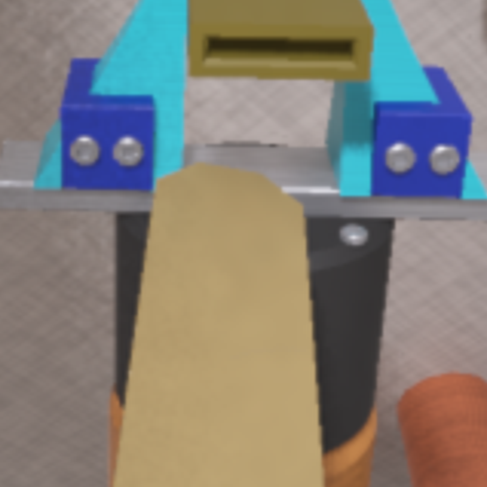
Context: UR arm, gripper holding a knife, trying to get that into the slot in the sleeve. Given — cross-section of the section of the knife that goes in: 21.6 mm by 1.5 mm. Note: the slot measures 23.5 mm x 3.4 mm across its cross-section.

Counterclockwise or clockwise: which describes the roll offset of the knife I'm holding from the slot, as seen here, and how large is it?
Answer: Clockwise, 9°.

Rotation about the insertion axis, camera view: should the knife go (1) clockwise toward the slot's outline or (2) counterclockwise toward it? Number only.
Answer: 2

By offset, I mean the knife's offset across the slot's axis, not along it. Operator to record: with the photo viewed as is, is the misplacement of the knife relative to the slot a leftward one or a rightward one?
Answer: Leftward

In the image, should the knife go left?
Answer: No

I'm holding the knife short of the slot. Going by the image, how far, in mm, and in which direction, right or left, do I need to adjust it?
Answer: 11 mm, right

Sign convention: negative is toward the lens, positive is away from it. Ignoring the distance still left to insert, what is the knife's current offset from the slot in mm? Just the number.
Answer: 11

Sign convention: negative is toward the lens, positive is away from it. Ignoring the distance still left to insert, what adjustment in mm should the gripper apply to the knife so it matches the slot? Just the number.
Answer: -11

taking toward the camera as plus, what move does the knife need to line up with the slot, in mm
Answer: +11 mm

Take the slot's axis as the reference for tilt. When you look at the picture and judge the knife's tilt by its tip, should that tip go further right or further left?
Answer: The tip should go further left.

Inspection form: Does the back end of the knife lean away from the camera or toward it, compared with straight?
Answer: The back end leans 3° away from the camera.

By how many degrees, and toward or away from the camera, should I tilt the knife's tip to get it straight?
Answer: 3 degrees, away from the camera.
